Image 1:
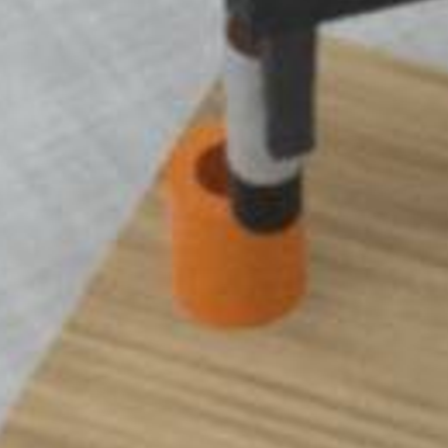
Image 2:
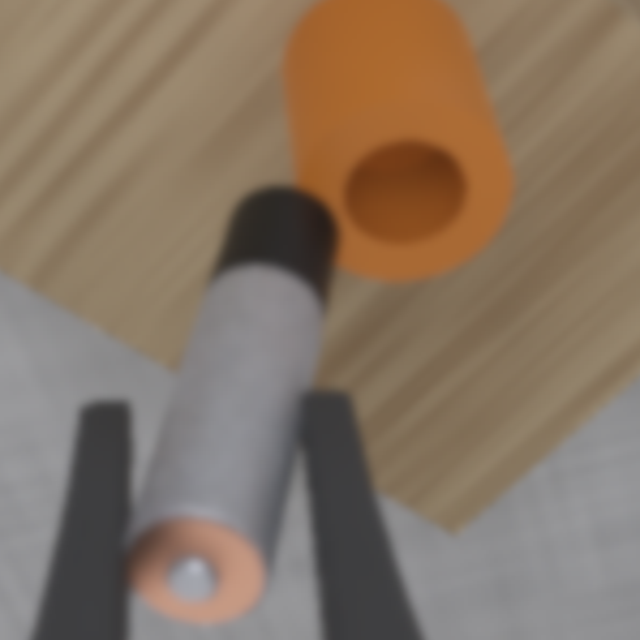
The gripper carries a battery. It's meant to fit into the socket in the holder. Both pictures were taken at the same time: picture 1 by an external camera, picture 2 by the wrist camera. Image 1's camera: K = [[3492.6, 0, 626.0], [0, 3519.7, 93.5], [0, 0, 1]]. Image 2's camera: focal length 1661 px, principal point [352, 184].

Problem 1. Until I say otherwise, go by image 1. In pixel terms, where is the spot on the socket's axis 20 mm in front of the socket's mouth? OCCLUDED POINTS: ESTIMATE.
[229, 69]
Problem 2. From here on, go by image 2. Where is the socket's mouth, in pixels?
[405, 193]
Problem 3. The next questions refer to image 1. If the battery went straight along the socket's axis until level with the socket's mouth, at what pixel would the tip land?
[267, 220]
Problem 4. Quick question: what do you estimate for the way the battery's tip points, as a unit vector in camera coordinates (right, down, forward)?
[-0.07, 0.55, 0.83]
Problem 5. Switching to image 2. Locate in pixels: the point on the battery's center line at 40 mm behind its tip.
[205, 532]
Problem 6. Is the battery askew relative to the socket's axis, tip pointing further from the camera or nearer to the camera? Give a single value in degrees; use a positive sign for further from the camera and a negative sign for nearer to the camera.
4.3
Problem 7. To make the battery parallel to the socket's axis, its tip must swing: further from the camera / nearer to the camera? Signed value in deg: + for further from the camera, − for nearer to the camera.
-4.3
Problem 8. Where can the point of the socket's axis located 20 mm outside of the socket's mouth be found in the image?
[434, 326]
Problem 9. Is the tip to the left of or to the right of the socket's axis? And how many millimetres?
Left, 11.5 mm
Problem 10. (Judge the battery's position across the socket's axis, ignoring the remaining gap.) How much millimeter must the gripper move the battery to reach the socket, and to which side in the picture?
11.5 mm to the right
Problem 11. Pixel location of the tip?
[284, 231]
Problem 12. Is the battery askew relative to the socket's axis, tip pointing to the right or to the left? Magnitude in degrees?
Right, 10.9°
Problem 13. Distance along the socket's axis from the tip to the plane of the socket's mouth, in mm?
3.2 mm
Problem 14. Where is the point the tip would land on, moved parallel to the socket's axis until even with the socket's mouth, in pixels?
[282, 212]
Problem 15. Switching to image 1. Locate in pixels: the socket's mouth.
[234, 168]
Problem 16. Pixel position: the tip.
[266, 205]
